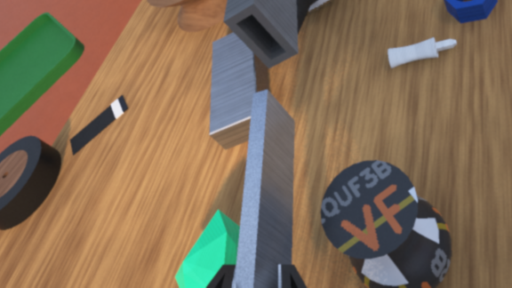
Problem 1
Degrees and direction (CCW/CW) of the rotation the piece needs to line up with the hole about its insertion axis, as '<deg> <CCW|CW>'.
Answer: 8 CCW
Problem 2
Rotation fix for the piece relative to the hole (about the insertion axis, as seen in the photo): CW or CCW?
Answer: CCW
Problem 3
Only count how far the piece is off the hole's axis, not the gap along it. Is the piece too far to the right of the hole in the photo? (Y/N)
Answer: Y
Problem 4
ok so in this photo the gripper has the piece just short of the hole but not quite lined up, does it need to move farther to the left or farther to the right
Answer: farther to the left
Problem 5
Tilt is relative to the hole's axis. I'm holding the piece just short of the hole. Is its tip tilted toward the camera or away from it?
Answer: Toward the camera.
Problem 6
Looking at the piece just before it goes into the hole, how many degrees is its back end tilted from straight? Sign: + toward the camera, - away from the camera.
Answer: -7°
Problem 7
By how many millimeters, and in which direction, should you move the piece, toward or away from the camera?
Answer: 7.7 mm toward the camera
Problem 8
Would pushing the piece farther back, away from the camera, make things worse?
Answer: Yes
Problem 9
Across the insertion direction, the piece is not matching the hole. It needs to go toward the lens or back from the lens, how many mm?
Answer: Toward the lens, 7.7 mm.
